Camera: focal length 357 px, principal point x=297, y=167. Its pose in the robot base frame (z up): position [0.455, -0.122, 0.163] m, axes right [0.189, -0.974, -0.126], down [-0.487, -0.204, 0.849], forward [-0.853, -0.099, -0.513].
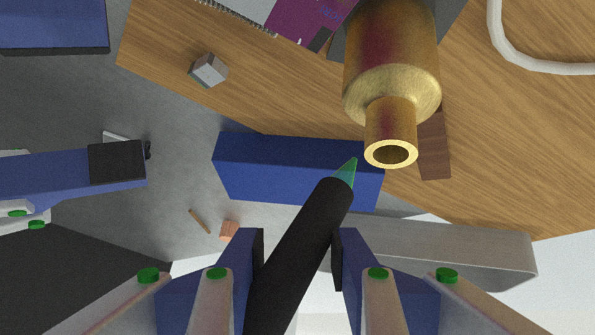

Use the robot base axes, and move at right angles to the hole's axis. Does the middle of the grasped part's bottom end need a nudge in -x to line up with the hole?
no
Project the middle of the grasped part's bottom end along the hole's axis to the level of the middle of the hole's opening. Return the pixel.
x=355, y=152
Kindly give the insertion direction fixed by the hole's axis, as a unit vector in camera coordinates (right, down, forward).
[0.13, -0.85, 0.51]
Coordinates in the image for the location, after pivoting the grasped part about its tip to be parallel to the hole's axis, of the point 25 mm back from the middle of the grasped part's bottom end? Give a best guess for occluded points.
x=351, y=215
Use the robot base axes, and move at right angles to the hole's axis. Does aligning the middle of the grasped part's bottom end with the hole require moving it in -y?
yes
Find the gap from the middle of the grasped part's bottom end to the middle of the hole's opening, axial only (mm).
3.2
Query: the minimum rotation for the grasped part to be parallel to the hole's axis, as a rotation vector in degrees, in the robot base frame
[22, -15, 0]
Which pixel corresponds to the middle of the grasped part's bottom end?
x=354, y=159
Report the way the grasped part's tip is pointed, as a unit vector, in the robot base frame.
[-0.25, -0.38, -0.89]
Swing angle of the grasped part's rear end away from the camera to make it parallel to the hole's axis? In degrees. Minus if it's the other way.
22
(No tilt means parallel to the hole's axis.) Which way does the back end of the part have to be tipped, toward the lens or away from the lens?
Away from the lens
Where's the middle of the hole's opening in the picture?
x=390, y=155
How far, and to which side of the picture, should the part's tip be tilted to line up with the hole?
15° to the left
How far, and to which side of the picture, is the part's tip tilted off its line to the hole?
15° to the right
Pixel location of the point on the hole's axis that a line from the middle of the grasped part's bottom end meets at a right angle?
x=390, y=161
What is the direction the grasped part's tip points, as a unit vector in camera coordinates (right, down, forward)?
[0.43, -0.56, 0.71]
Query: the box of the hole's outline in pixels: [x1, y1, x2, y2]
[372, 144, 409, 164]
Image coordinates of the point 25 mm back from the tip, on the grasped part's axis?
x=332, y=197
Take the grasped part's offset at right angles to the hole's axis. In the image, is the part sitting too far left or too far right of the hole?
Left
